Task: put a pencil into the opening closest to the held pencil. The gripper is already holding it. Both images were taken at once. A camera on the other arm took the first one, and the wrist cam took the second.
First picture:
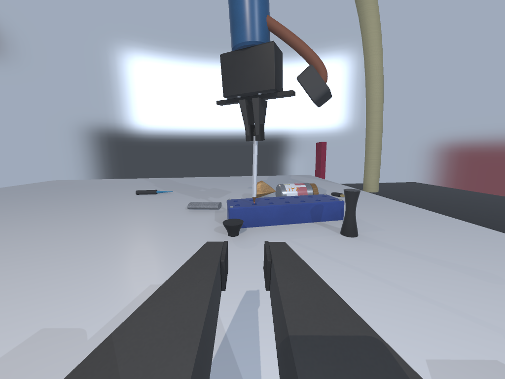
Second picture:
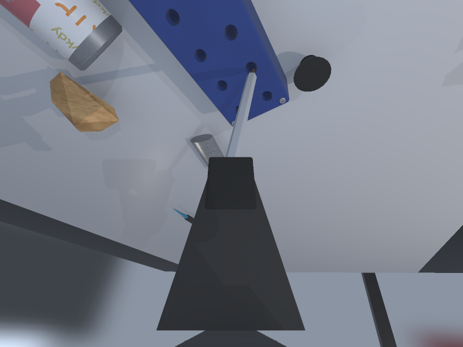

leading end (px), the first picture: (254, 203)
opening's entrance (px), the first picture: (254, 204)
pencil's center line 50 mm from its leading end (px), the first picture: (254, 173)
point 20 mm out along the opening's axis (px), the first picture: (254, 192)
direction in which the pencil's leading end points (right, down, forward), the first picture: [-0.02, 1.00, 0.07]
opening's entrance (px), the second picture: (251, 68)
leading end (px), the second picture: (253, 69)
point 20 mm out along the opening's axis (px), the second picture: (250, 81)
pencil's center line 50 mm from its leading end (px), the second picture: (244, 108)
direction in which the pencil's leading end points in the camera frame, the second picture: [0.19, -0.80, 0.57]
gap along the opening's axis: 2 mm
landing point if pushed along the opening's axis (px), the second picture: (253, 68)
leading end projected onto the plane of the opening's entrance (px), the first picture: (254, 204)
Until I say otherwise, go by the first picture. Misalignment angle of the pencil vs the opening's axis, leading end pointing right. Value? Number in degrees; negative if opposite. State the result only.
-2.2
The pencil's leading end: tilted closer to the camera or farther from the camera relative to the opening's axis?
closer
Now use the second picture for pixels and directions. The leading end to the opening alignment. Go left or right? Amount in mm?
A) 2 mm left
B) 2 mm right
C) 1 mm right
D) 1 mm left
A
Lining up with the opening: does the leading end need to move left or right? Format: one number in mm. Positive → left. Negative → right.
2
